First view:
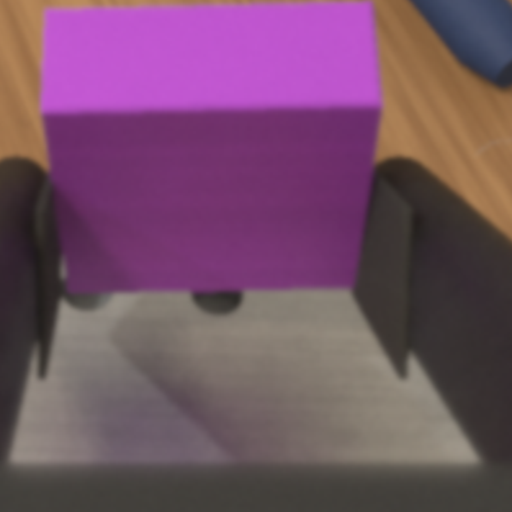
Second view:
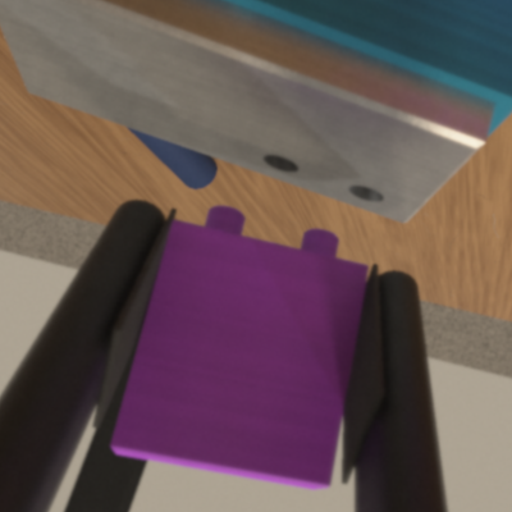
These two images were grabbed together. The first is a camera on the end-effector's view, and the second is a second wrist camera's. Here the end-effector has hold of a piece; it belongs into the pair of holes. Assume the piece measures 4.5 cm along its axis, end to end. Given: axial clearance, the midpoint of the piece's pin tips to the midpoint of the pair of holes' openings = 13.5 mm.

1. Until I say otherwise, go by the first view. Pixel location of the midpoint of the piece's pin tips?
[209, 269]
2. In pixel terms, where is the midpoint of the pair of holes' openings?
[152, 290]
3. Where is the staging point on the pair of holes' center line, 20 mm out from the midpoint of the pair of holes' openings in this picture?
[163, 204]
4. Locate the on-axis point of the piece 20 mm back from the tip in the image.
[209, 183]
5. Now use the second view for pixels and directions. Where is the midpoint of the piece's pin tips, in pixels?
[275, 223]
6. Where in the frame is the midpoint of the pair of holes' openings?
[323, 178]
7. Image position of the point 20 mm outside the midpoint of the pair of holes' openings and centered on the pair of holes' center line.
[293, 272]
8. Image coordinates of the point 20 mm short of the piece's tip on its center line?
[252, 326]
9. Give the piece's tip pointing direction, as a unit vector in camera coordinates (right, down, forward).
[0.16, -0.92, 0.36]
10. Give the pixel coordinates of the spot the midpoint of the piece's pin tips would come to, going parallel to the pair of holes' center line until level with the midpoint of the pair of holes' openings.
[297, 159]
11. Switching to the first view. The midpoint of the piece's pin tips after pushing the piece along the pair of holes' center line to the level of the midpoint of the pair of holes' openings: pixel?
[199, 324]
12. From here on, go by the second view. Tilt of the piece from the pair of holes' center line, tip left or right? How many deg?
6° left
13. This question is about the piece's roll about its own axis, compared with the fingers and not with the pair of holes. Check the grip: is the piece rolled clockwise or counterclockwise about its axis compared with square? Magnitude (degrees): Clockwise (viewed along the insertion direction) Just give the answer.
0°
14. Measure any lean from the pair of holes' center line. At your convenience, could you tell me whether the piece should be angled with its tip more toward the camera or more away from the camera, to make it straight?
Toward
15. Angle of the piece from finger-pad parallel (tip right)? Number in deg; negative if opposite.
-2
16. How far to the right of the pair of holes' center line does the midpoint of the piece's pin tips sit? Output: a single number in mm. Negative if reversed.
-6
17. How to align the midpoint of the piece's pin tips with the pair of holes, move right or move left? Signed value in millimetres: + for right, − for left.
6
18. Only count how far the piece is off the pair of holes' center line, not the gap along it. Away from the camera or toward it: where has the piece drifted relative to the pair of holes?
Toward it
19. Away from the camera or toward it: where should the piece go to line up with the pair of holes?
Away from it
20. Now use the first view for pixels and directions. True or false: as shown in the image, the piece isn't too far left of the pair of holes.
True
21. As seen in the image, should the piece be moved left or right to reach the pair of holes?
Left
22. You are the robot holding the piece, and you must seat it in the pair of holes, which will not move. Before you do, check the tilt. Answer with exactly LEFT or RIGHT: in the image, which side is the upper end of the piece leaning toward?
LEFT
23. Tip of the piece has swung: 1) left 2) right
2
